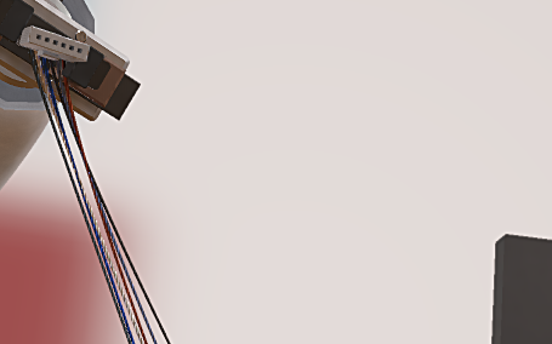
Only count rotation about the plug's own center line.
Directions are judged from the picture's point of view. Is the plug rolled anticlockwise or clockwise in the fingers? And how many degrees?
anticlockwise, 15°
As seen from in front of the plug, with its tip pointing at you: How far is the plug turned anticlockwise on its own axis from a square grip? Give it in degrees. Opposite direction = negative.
15
